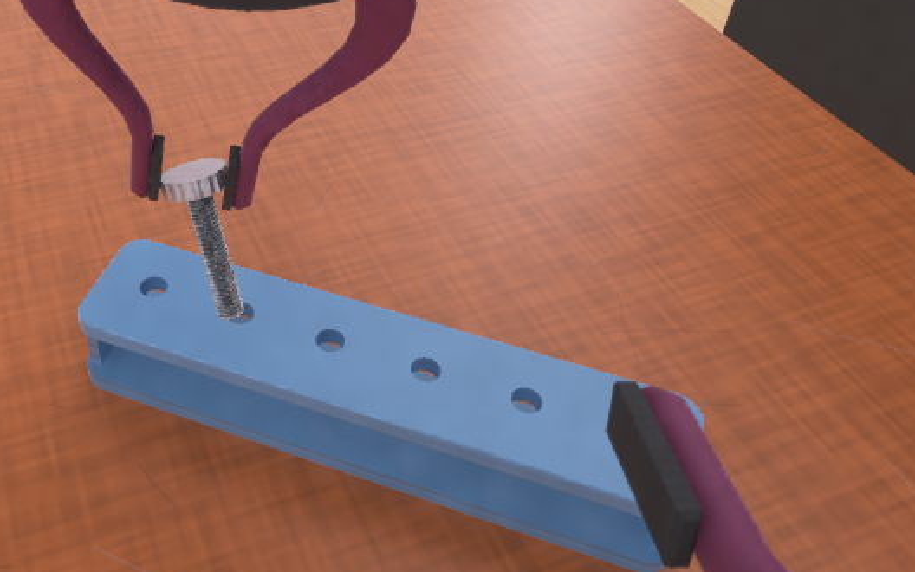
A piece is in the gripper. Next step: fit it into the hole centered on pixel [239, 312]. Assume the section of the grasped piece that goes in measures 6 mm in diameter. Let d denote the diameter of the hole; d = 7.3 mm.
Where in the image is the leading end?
[231, 313]
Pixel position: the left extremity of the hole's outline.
[225, 313]
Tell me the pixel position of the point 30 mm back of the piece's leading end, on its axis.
[196, 187]
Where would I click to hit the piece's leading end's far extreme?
[232, 307]
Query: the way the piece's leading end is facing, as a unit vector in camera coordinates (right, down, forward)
[0.22, 0.93, 0.31]
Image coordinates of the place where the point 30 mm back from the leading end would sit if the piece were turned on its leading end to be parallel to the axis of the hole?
[228, 211]
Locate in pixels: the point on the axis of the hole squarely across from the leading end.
[238, 237]
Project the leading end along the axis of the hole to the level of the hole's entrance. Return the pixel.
[233, 388]
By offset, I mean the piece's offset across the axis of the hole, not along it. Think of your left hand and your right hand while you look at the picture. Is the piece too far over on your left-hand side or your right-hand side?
It's too far over on the left-hand side.
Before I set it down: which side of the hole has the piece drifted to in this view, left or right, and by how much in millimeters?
Left, 2.0 millimeters
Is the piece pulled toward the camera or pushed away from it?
pulled
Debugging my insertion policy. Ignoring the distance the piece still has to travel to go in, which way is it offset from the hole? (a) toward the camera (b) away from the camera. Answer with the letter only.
a
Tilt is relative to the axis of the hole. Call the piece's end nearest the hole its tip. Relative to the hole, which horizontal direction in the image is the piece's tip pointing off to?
Right
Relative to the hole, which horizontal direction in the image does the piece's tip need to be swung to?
Left
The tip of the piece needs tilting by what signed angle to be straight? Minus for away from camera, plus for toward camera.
-22°
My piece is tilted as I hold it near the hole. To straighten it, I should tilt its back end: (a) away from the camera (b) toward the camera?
b
